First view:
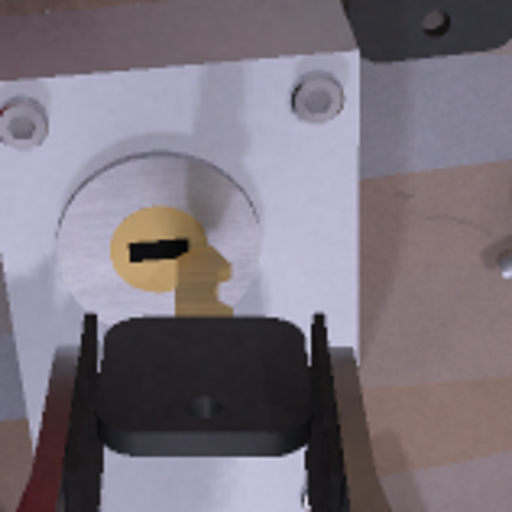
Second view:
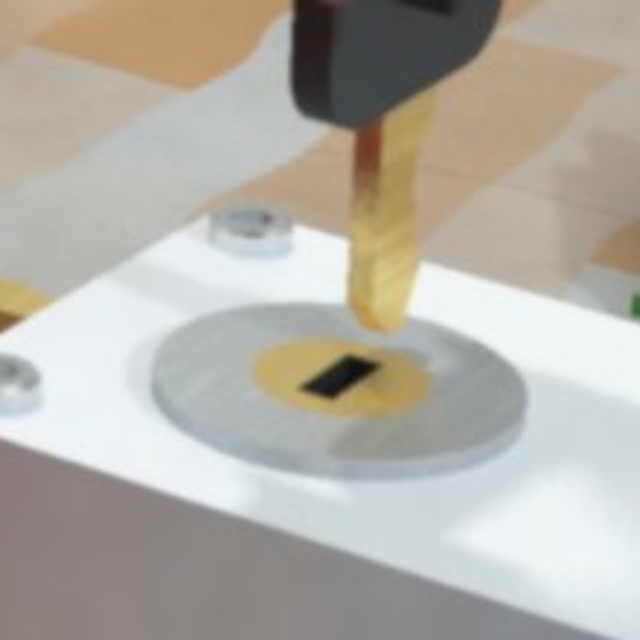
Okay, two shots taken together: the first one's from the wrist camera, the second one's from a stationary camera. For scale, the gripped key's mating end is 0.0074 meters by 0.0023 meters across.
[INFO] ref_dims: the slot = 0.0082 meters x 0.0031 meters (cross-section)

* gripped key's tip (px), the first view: (205, 254)
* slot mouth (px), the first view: (159, 250)
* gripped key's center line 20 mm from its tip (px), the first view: (204, 334)
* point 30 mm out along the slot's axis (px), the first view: (168, 377)
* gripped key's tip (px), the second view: (382, 326)
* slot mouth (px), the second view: (340, 377)
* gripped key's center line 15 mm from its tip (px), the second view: (394, 136)
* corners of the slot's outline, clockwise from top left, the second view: (295, 390), (348, 354), (384, 365), (332, 401)
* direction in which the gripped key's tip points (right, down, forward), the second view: [-0.02, 0.83, 0.56]
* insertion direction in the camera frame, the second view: [-0.07, 0.85, 0.52]
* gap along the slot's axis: 2 mm
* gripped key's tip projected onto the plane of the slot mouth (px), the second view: (379, 351)
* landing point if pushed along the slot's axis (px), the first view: (204, 246)
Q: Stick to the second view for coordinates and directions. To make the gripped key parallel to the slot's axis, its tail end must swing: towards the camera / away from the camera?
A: away
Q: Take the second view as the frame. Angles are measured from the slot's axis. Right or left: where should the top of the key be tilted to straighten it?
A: right
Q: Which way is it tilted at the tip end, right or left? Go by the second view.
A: right
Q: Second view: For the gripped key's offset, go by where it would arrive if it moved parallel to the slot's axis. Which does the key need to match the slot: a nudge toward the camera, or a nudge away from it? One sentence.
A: It needs a nudge toward the camera.
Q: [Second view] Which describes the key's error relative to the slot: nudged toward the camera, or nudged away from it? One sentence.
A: It's nudged away from the camera.
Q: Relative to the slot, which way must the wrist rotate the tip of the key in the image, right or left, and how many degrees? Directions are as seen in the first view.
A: Left, 4 degrees
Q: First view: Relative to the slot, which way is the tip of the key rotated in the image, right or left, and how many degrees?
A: Right, 4 degrees
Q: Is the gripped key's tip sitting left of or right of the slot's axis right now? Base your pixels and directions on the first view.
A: right
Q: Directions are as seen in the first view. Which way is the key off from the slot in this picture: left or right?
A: right
